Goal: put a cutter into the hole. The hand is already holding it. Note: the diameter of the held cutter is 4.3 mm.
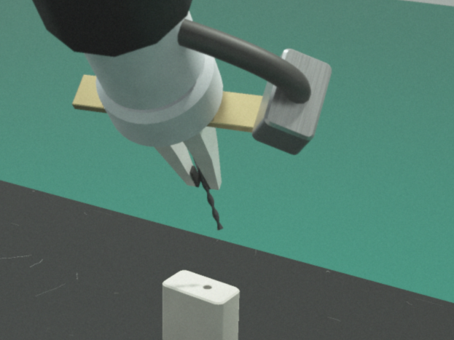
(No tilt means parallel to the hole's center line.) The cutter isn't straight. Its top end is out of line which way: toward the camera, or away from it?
away
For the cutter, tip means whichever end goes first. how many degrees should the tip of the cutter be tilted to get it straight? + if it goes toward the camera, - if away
-7°
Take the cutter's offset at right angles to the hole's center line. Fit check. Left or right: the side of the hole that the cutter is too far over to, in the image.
Right
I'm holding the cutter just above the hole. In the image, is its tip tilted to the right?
Yes
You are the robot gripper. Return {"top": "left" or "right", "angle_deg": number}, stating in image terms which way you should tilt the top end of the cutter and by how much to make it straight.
{"top": "right", "angle_deg": 19}
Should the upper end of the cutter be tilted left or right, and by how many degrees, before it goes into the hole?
Right, 19 degrees
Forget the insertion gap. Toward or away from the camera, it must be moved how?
Toward the camera
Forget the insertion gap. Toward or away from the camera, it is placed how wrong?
Too far away from the camera
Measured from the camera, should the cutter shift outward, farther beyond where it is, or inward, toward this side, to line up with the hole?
Inward
